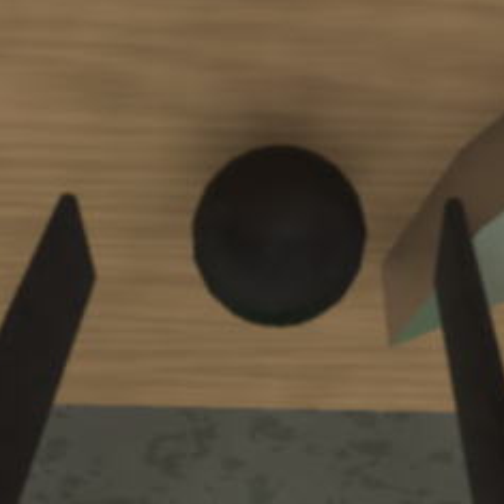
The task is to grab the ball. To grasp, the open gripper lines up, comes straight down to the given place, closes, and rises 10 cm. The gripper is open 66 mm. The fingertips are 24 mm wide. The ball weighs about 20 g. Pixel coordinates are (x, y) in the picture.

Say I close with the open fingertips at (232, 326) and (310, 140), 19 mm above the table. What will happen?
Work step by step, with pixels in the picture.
Way in: clear.
The fingers overlap it by 21 mm from their tips.
Width at the pads: 40 mm
Once gripped, the pads press on it head-on.
Weight: about 20 g
Center of mass: (279, 232), 1 mm horizontally from the middle of where it's gripped
The pads can hold that.
Answer: It's held firmly, and lifts cleanly.
